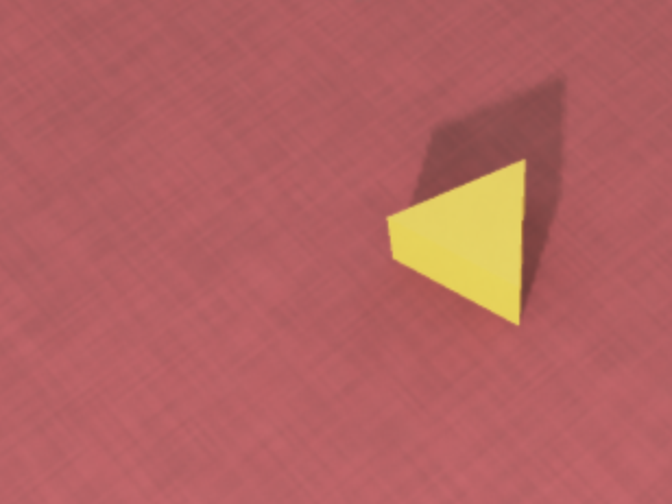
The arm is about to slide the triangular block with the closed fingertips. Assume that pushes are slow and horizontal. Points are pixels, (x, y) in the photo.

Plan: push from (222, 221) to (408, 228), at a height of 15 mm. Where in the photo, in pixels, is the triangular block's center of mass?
(478, 241)

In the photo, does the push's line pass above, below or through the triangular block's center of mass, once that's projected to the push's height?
Through it

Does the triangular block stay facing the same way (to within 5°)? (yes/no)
yes
